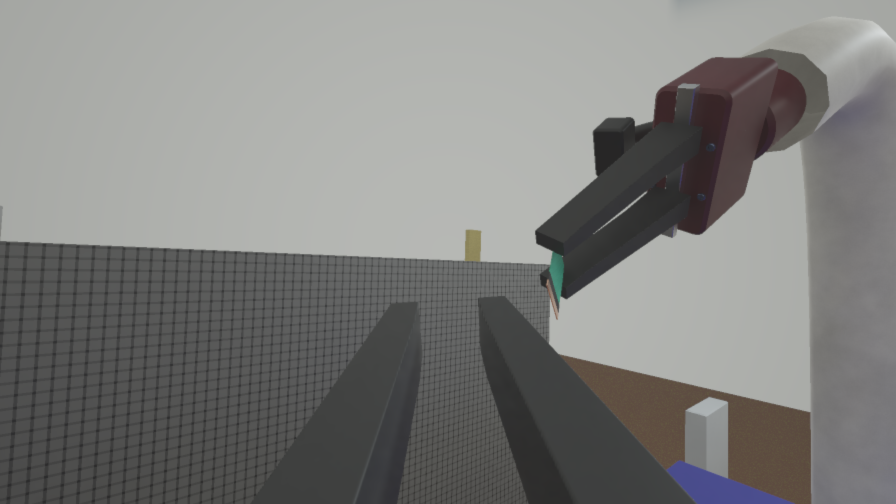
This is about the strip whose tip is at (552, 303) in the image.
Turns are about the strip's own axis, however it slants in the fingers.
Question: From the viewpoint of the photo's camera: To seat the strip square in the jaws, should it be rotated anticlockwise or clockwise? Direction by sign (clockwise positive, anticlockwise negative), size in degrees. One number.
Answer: 9
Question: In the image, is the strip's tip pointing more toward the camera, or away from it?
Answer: Toward
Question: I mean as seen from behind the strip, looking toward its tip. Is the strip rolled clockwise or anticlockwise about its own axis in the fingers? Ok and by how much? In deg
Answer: Clockwise, 9°
